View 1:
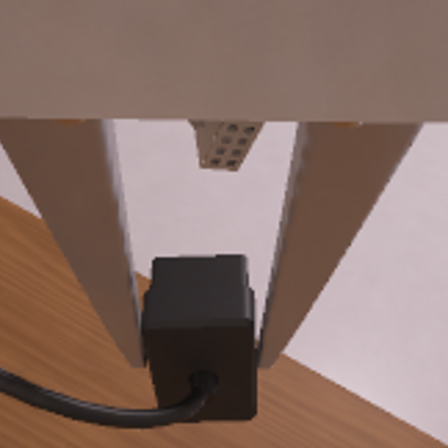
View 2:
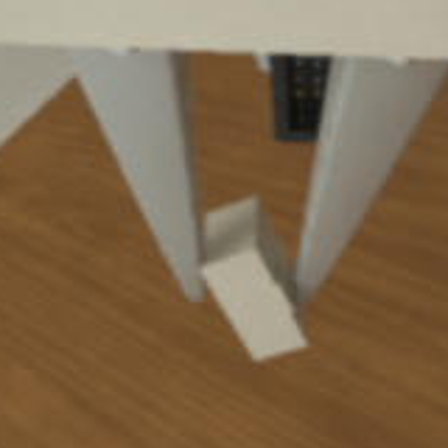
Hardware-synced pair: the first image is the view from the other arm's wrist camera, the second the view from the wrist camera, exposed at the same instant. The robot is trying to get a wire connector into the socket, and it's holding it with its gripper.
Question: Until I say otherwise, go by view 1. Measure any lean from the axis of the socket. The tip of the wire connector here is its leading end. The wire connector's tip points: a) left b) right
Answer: b
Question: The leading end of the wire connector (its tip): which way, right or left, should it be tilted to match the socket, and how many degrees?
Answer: Left, 8°
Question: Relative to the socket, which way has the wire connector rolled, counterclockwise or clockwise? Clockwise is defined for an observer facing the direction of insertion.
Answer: Counterclockwise
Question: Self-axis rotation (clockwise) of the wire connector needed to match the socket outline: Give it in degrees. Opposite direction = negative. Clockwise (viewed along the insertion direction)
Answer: 20
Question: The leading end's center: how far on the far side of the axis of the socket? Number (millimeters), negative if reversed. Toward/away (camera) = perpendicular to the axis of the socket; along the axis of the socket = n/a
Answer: -6
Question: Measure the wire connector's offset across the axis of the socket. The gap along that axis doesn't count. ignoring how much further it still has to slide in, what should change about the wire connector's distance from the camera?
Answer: make it farther
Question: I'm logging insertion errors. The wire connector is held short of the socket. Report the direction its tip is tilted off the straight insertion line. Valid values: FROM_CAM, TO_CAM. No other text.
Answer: FROM_CAM
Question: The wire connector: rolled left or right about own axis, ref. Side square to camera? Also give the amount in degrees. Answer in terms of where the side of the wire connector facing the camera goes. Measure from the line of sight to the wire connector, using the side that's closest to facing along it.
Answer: Right, 26°
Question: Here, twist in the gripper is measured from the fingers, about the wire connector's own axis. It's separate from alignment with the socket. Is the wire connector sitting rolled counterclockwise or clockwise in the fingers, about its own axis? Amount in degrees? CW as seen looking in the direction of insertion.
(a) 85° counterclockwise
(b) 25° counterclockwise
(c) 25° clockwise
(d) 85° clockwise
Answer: b
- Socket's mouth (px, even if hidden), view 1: (204, 310)
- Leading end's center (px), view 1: (234, 140)
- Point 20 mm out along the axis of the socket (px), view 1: (205, 259)
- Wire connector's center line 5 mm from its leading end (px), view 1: (232, 129)
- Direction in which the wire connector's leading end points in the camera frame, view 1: [0.13, 0.93, -0.35]
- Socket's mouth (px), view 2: (308, 96)
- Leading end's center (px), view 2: (256, 250)
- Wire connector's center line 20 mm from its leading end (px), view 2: (255, 296)
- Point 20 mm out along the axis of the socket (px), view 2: (304, 137)
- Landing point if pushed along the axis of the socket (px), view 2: (279, 82)
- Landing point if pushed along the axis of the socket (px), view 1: (237, 296)
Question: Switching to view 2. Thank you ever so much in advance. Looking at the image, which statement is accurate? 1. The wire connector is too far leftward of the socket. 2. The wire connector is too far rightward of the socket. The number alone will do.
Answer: 1
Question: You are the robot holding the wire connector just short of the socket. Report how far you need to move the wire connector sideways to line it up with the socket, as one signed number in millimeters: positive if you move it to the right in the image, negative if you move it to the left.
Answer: +10 mm
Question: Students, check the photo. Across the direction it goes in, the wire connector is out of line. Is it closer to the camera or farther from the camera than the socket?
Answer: Closer
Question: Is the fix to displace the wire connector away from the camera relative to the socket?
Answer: Yes
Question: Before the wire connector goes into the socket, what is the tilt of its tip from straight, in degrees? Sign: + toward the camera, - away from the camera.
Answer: -17°
